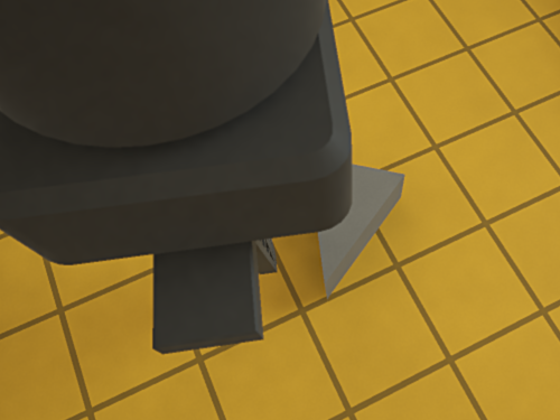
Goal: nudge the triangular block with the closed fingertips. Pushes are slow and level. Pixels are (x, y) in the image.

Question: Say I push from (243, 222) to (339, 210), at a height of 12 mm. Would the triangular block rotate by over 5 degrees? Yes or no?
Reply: No
